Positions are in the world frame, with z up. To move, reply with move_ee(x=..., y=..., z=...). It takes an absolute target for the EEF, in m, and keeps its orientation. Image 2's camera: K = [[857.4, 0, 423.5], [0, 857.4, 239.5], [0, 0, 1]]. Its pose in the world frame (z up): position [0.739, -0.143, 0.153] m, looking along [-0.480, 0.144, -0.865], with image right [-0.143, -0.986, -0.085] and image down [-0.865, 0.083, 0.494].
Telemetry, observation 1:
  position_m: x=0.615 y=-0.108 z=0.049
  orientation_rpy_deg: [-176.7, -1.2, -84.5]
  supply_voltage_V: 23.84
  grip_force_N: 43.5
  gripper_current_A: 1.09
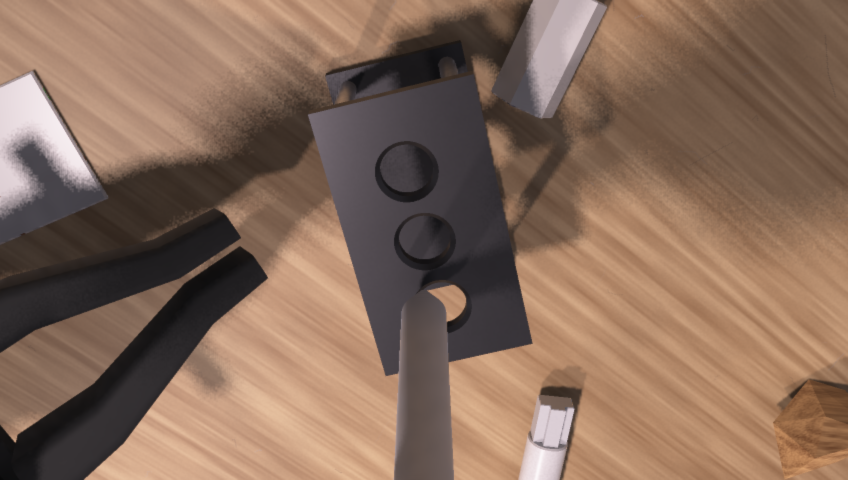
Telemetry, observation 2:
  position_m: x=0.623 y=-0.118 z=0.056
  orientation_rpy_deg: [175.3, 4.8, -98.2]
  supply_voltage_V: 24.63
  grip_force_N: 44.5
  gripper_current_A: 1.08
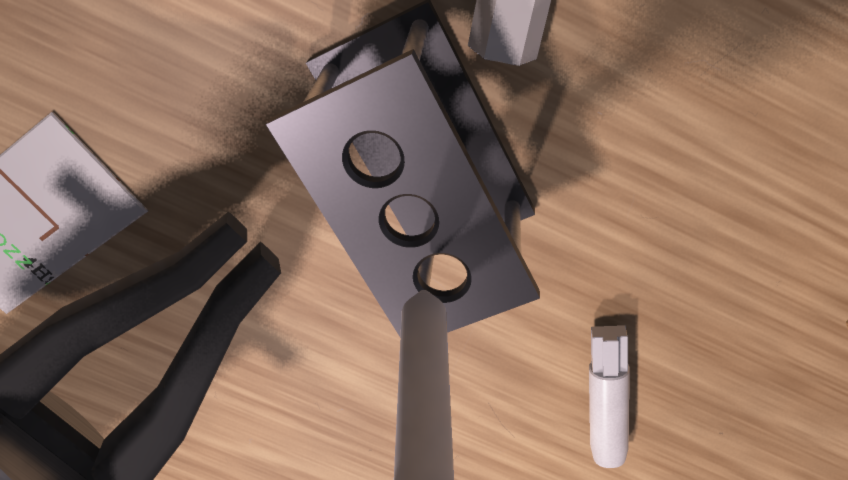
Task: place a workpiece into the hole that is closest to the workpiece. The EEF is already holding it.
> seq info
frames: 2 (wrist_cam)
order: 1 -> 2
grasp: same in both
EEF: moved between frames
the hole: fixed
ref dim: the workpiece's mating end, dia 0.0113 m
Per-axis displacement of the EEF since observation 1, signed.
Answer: x=0.008 y=-0.010 z=0.007

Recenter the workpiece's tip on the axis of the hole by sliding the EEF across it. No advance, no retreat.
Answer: move_ee(x=0.622, y=-0.122, z=0.056)

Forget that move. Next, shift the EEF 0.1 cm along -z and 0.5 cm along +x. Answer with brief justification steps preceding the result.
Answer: Now at x=0.623 y=-0.118 z=0.056
Move by x=0.005 y=0.000 z=-0.001
x: 0.623 + 0.005 = 0.628
y: -0.118 + 0.000 = -0.118
z: 0.056 - 0.001 = 0.055
Answer: move_ee(x=0.628, y=-0.118, z=0.055)
